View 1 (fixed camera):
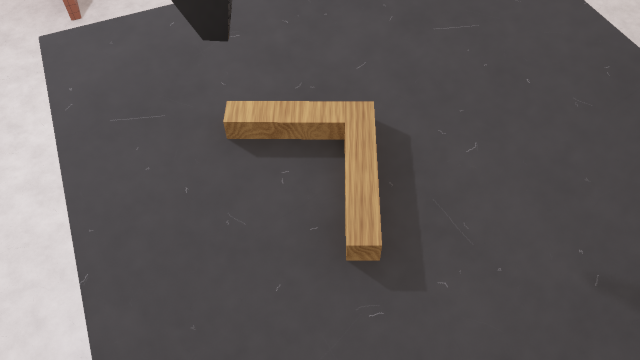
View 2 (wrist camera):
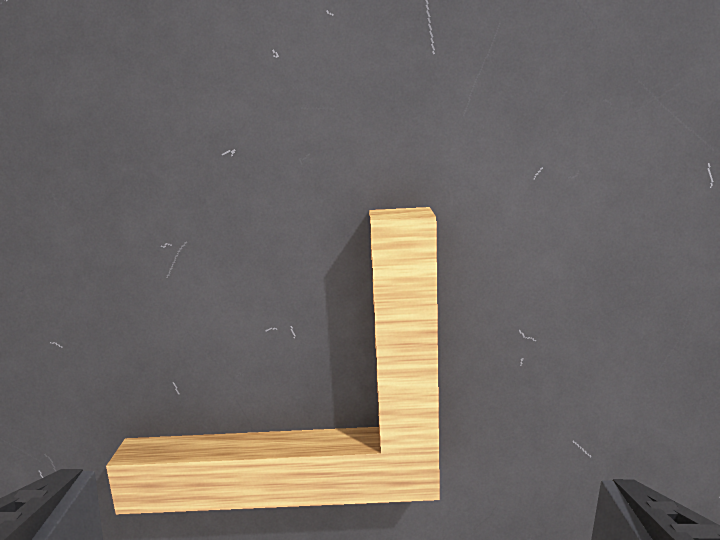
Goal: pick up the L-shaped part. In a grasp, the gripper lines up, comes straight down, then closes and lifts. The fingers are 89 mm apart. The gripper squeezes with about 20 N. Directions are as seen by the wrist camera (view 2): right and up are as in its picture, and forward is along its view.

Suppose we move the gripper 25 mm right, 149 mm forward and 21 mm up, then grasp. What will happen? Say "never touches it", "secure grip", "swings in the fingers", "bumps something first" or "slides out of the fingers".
secure grip
